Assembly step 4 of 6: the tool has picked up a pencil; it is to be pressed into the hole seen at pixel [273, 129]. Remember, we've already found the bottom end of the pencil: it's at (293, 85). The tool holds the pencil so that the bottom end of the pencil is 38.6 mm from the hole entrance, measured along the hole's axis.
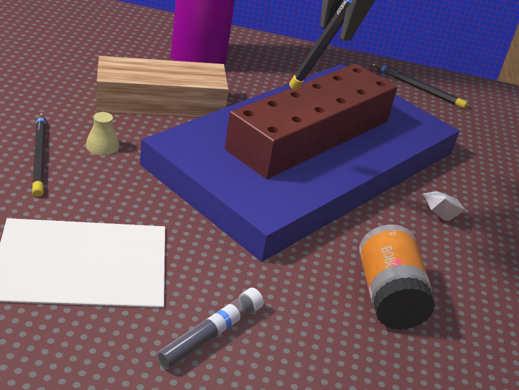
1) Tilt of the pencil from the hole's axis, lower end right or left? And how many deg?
15.9° left

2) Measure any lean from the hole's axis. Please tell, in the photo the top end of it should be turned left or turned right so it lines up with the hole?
left

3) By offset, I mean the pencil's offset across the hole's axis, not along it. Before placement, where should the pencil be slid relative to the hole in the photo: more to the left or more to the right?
It should be slid more to the left.

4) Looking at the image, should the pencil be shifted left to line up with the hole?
Yes

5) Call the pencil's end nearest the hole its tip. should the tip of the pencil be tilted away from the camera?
no

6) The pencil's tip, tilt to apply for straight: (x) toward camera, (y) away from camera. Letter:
x

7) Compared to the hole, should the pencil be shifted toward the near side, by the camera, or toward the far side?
Toward the near side, 14 mm.

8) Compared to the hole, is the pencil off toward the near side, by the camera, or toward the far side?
Toward the far side, 14 mm.

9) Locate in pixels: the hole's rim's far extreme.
(273, 126)

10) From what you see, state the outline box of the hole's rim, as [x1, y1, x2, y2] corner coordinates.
[267, 126, 278, 132]

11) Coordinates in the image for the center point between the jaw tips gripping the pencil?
(335, 34)

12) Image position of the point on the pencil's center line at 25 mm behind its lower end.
(305, 68)

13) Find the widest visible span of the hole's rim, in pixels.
11

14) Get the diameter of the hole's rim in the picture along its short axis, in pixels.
6

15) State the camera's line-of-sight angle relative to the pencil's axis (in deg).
44.4

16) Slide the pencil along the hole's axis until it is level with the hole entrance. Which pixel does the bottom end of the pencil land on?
(286, 123)

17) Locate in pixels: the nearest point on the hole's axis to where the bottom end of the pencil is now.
(279, 91)

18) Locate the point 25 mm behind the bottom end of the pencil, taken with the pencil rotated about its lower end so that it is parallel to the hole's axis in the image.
(298, 59)
